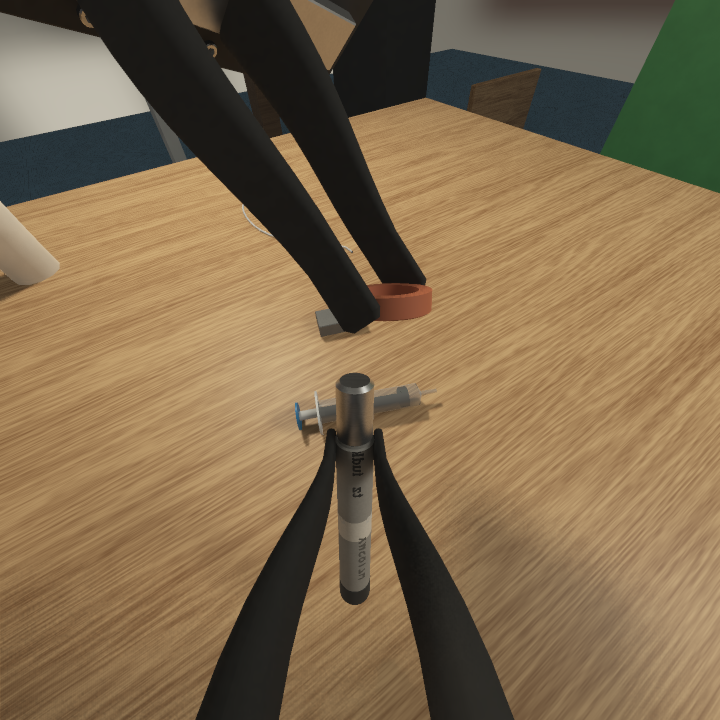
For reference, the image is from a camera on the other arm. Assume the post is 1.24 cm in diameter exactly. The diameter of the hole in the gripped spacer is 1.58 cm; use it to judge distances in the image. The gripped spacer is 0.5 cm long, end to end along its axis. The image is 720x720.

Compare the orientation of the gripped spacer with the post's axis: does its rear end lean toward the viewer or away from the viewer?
Away
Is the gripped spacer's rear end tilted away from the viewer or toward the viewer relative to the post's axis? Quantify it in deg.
5° away
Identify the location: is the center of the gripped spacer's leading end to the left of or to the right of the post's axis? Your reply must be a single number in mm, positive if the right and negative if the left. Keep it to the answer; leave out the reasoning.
9.3
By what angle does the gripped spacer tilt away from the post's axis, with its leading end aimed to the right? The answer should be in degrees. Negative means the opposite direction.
3
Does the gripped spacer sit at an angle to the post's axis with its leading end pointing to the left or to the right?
Right
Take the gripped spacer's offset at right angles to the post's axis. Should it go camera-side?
No.
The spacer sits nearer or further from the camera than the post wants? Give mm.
Nearer, 5.4 mm.
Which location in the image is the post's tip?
(354, 380)
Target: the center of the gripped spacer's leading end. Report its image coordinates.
(388, 310)
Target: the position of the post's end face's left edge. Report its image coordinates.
(339, 379)
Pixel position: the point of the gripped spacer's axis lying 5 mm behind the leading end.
(388, 291)
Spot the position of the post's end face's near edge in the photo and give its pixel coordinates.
(353, 388)
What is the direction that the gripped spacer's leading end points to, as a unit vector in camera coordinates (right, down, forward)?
[0.05, 0.93, 0.36]
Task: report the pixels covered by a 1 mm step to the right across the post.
3.2
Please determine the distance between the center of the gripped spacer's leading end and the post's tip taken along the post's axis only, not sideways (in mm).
24.7
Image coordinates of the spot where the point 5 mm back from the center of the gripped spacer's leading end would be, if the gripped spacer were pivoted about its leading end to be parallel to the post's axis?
(389, 292)
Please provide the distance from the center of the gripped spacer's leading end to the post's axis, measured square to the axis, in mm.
10.7
